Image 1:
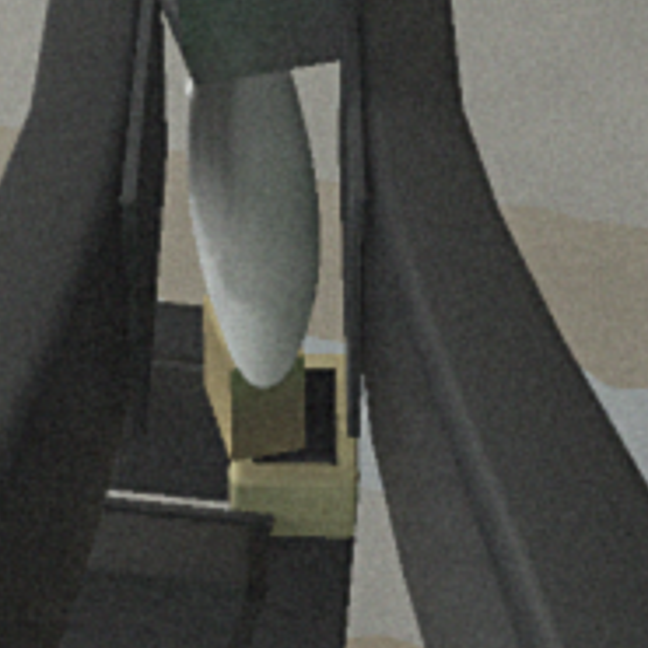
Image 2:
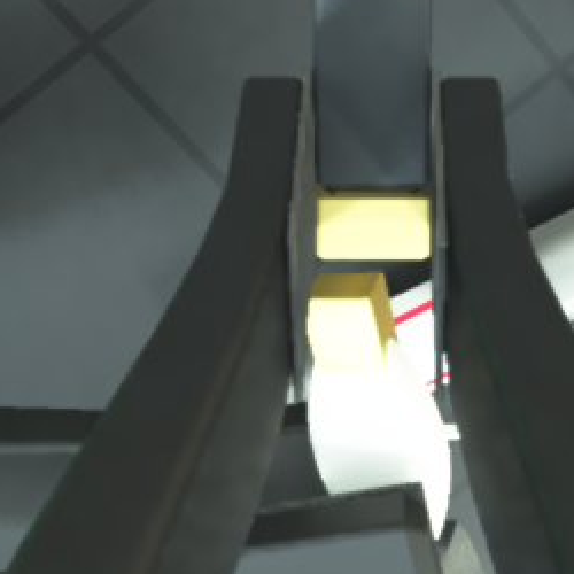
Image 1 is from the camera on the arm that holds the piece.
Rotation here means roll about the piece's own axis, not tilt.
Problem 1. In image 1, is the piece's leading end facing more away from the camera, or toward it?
Away

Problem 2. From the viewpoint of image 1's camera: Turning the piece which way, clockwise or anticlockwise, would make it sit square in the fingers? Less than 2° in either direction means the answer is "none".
Clockwise

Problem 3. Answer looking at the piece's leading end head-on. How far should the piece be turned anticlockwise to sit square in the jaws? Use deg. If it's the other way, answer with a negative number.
16
